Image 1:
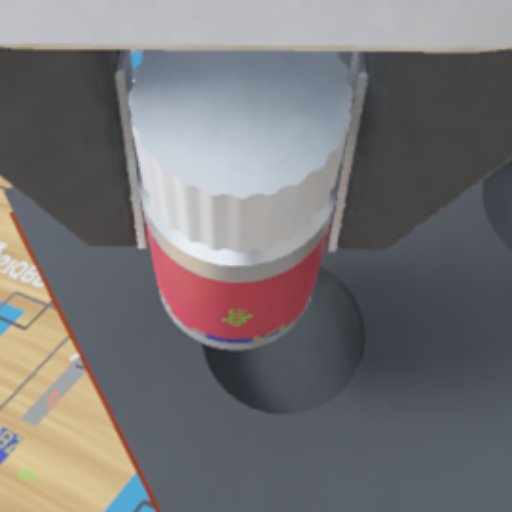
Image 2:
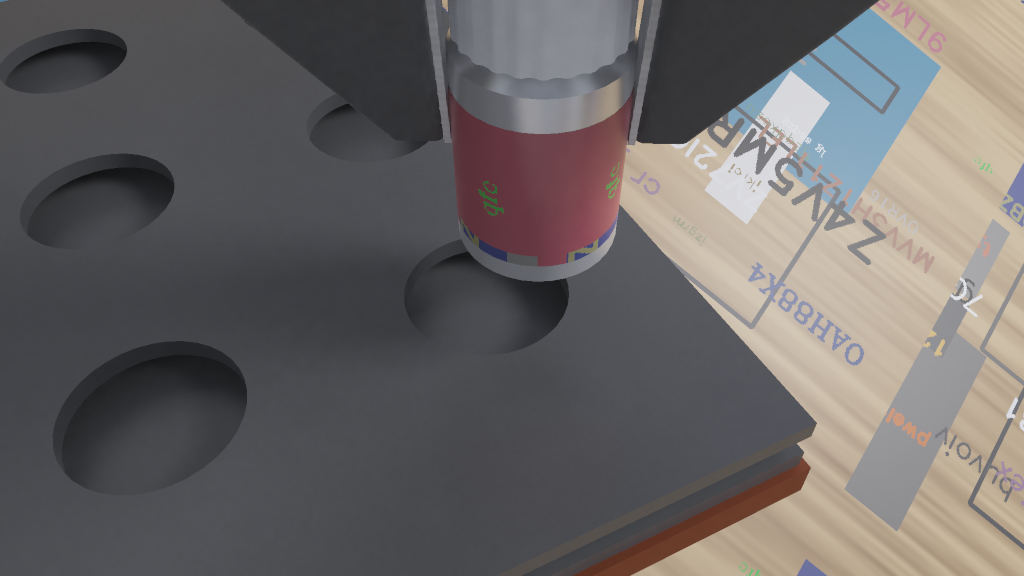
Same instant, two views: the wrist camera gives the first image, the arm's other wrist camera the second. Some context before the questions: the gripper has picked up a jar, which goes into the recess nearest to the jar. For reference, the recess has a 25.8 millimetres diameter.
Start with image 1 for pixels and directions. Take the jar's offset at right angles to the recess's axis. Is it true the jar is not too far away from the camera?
No
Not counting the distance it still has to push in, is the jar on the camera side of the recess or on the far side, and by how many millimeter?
On the far side, 2.5 mm.
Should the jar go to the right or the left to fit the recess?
It should go to the right.
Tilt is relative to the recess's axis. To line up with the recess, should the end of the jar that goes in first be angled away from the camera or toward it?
away
